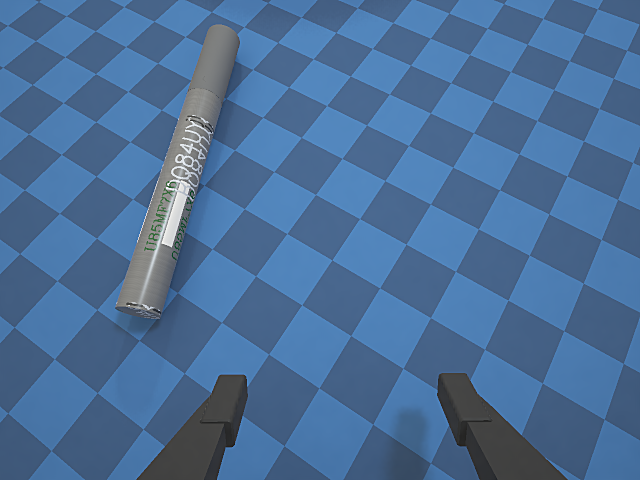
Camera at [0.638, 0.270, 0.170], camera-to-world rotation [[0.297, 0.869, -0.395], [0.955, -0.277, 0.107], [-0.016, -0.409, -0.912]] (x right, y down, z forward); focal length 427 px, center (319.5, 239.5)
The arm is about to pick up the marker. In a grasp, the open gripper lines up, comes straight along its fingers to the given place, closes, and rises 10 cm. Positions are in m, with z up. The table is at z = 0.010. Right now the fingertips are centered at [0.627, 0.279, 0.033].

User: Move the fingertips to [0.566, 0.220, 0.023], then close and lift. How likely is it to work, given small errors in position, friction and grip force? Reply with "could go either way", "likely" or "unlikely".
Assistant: could go either way
